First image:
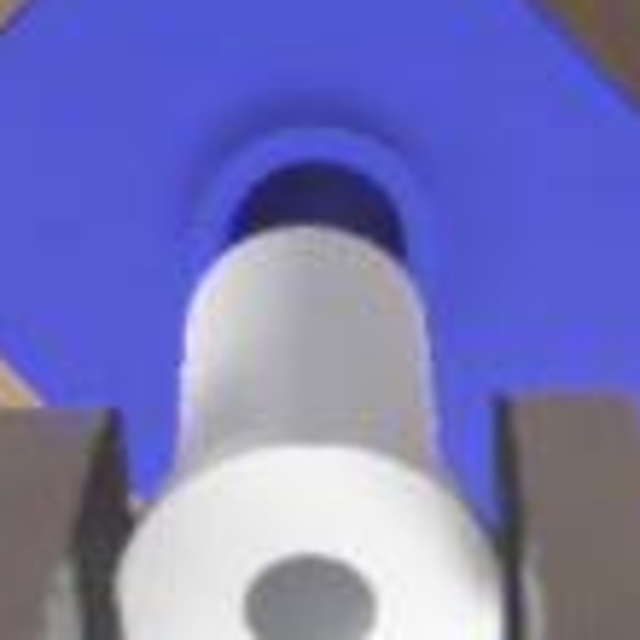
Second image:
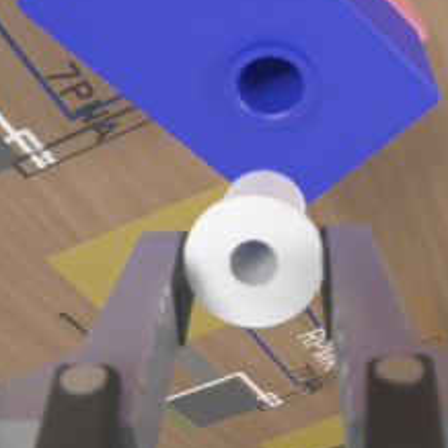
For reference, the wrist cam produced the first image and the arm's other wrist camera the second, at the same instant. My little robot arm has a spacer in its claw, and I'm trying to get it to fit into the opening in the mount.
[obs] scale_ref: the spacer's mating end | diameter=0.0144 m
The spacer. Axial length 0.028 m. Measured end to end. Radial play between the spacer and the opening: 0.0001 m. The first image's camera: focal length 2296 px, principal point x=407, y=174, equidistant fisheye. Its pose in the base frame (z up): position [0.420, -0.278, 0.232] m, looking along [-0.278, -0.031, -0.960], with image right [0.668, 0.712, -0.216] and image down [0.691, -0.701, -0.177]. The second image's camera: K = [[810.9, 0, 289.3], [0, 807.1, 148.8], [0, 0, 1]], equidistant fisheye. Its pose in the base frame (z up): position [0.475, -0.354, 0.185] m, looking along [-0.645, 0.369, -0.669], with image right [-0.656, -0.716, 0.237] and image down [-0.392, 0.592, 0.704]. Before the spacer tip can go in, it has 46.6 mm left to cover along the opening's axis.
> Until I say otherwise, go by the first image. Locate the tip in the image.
x=306, y=333
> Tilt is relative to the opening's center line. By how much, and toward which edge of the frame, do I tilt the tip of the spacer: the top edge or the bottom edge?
22° toward the bottom edge
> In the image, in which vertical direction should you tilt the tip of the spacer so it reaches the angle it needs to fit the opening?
Down
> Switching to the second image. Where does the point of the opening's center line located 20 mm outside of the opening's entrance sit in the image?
x=269, y=134
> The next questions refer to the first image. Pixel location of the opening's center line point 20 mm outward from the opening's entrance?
x=309, y=276
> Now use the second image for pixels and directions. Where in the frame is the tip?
x=263, y=211
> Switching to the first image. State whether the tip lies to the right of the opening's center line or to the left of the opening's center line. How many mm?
0.5 mm right
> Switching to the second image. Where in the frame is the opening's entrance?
x=270, y=88
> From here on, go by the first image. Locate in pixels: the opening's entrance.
x=316, y=250
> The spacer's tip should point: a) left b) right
b
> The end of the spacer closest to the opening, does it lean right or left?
It leans left.
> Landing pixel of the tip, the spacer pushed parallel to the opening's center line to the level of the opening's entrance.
x=322, y=259
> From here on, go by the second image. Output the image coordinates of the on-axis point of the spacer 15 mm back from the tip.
x=258, y=236
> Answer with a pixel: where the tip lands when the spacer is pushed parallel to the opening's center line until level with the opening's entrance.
x=267, y=85
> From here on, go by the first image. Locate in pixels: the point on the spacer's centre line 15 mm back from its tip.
x=308, y=467
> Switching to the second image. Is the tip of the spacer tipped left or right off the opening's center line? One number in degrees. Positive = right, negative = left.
2
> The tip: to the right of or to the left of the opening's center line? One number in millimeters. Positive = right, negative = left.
-0.6
